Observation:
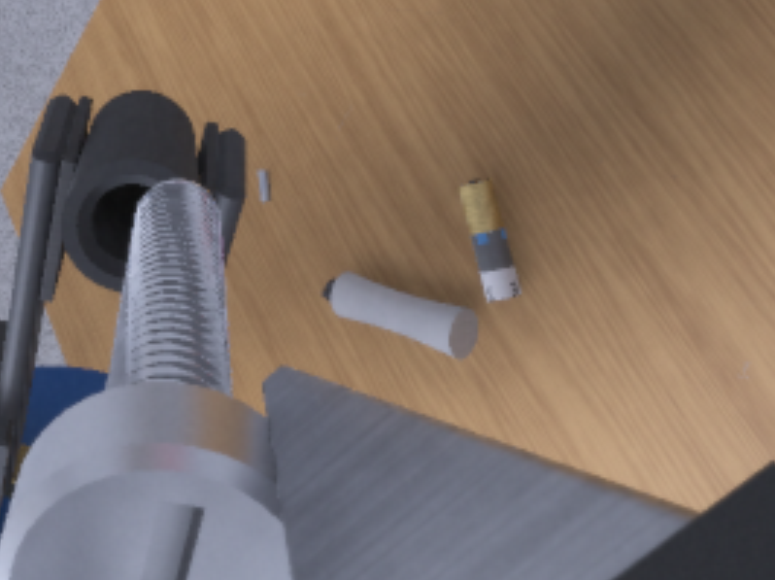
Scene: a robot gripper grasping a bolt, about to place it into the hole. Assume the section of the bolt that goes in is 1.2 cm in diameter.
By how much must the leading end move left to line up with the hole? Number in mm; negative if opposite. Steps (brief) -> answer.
Leading end at (177, 217), hole at (132, 227)
Gap along the axis ≈ 6.7 mm
Pushed straight in, it lands at (177, 202)
Its miss has a component of 44.3 px right
Scale that way ≈ 6.81 px/mm
Offset = 44.3 / 6.81 = 6.5 mm
So: 6.5
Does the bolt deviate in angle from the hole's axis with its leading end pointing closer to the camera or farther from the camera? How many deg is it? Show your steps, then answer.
Leading end at (177, 217)
50 mm back along its center line: (168, 416)
If it were straight, that would be at (181, 405)
The difference has a component of 12.0 px farther from the camera
At about 9.93 px/mm, that's 12.0 / 9.93 = 1.2 mm
Its rear end leans asin(1.2 / 50) = 1° that way, so its leading end points closer to the camera
So: Closer, 1°
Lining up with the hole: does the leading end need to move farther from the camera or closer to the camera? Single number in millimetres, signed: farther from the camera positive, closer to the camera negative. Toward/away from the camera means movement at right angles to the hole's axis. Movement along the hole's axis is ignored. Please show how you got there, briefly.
Leading end at (177, 217), hole at (132, 227)
Gap along the axis ≈ 6.7 mm
Pushed straight in, it lands at (177, 202)
Its miss has a component of 27.8 px closer to the camera
Scale that way ≈ 6.43 px/mm
Offset = 27.8 / 6.43 = 4.3 mm
So: 4.3
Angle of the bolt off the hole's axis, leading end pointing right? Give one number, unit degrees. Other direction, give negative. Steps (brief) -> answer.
Leading end at (177, 217)
50 mm back along its center line: (168, 416)
If it were straight, that would be at (181, 405)
The difference has a component of 12.7 px left
At about 11.19 px/mm, that's 12.7 / 11.19 = 1.1 mm
Its rear end leans asin(1.1 / 50) = 1° that way, so its leading end points right
So: 1
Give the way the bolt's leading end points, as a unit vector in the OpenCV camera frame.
[0.02, -0.30, 0.95]
